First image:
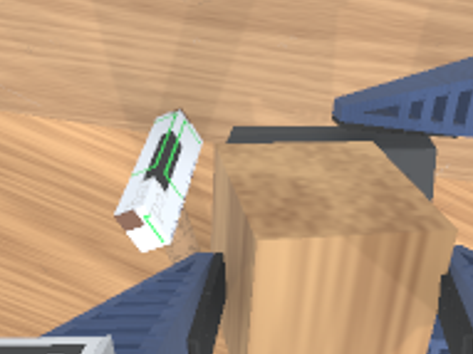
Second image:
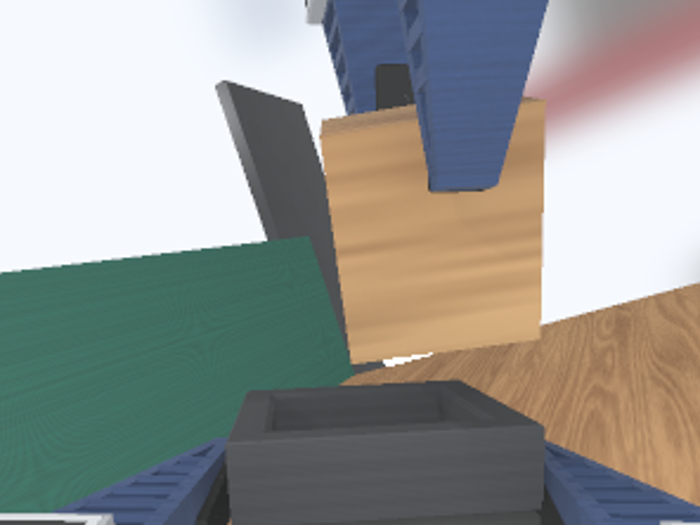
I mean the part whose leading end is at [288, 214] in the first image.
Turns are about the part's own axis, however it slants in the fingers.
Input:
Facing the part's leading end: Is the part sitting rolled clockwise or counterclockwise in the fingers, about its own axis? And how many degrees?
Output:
counterclockwise, 9 degrees
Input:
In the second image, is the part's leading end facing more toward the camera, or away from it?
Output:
away
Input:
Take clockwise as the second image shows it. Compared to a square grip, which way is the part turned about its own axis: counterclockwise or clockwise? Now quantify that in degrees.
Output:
clockwise, 9 degrees
